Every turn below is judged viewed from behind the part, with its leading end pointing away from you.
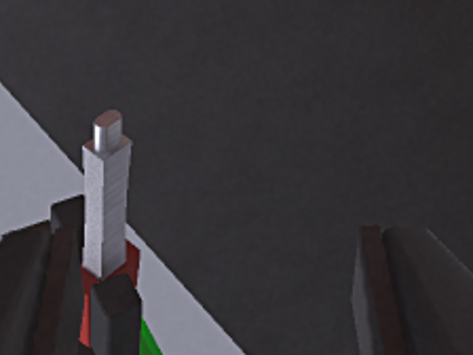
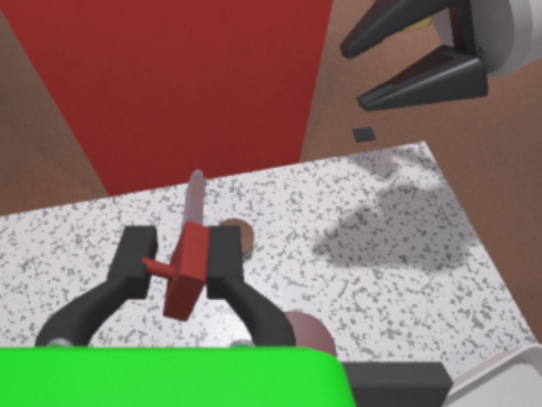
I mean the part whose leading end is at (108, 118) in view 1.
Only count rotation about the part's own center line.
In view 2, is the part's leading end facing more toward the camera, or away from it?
away
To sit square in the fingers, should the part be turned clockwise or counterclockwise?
counterclockwise
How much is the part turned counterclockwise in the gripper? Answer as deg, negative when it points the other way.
-21
